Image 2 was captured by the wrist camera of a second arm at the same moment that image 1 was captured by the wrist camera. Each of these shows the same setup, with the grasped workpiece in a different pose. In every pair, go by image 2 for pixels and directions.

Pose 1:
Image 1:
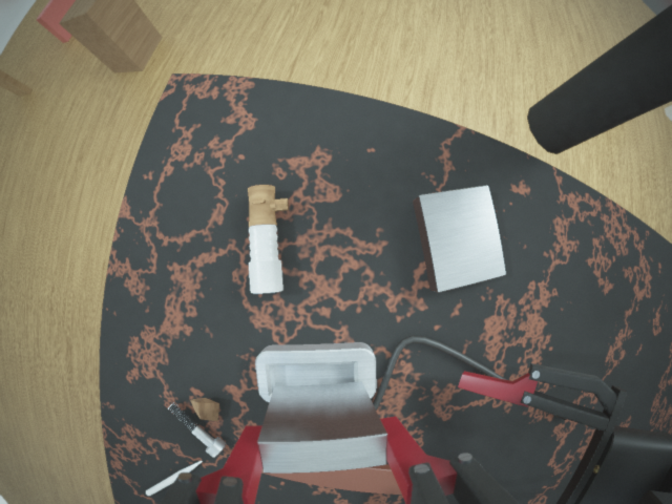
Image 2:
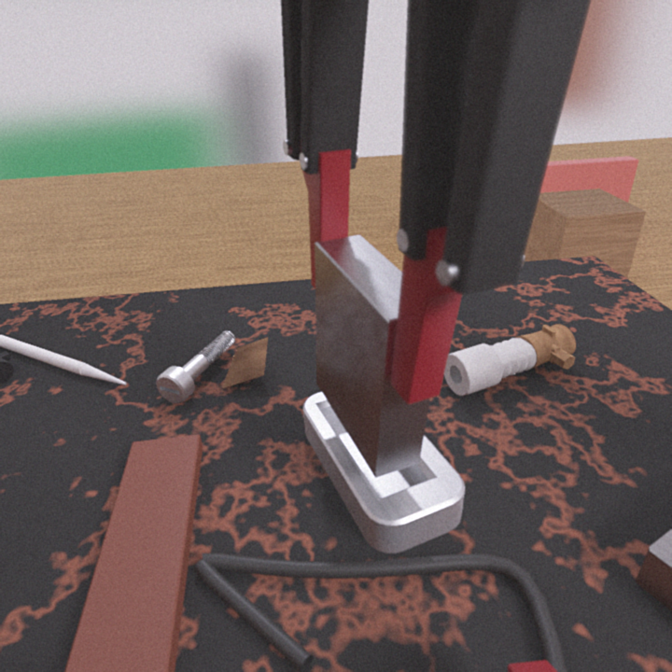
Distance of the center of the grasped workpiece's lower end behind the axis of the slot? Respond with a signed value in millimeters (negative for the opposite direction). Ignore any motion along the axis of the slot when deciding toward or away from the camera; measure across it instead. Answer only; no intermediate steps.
-6.2
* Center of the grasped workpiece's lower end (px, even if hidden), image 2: (363, 421)
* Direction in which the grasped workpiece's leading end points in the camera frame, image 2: [-0.01, 0.82, 0.57]

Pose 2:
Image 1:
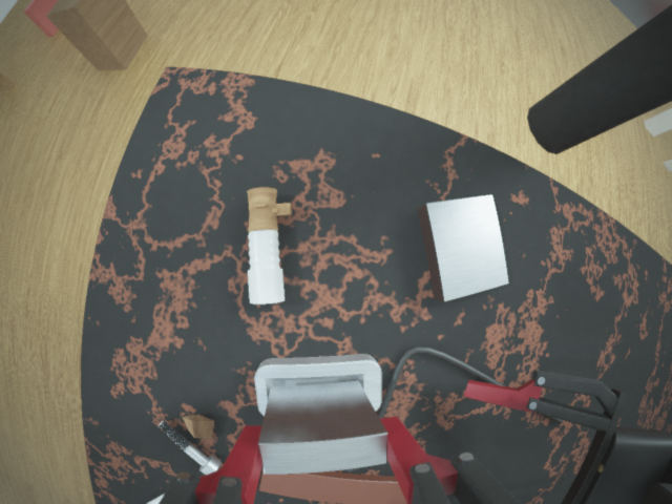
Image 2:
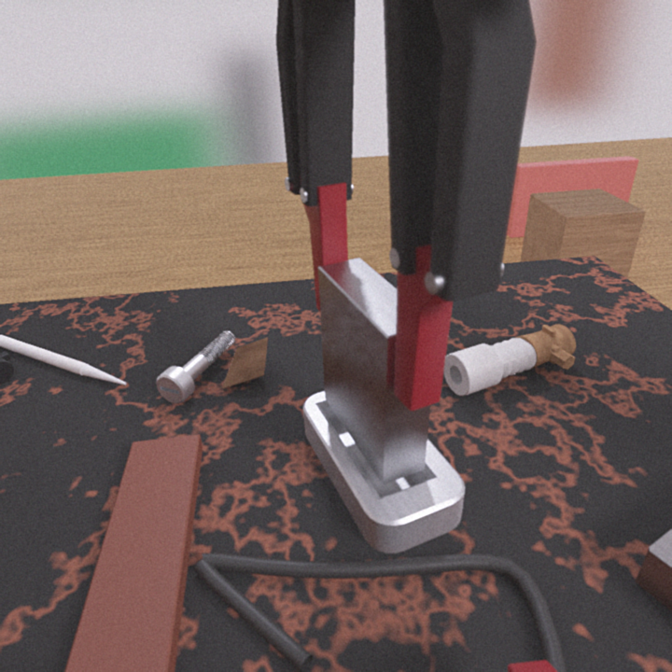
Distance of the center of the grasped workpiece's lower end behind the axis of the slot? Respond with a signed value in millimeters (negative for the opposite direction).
-0.1
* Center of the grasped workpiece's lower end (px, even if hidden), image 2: (370, 431)
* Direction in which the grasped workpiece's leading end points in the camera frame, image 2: [0.03, 0.84, 0.55]

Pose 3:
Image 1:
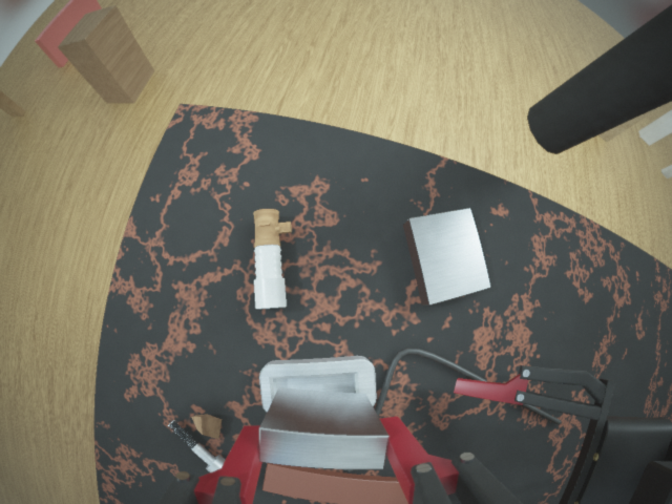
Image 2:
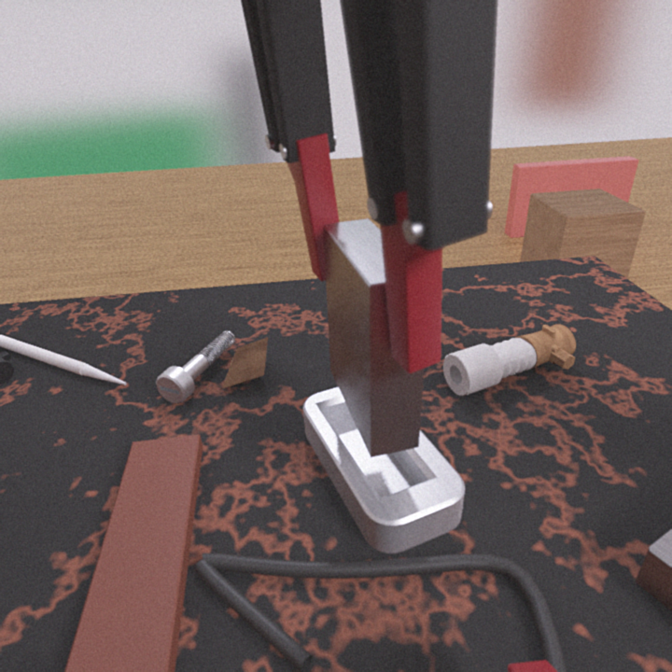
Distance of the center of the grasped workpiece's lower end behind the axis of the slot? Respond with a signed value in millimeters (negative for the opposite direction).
-4.0
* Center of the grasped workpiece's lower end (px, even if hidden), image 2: (370, 406)
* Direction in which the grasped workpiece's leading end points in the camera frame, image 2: [0.04, 0.86, 0.52]
